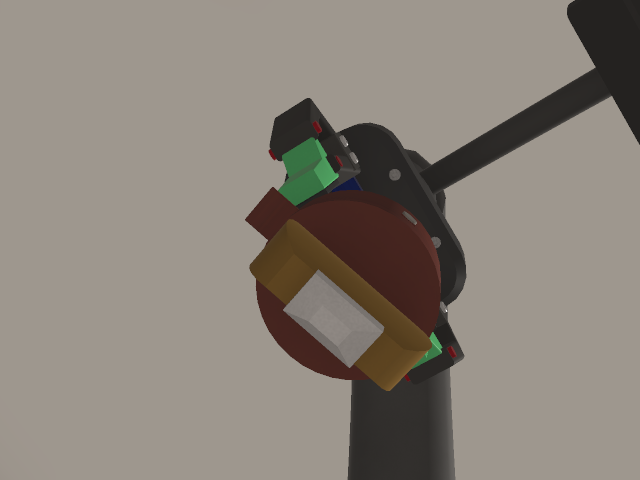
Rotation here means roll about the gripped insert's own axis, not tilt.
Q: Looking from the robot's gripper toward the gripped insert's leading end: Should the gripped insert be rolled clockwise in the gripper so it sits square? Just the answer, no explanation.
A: No
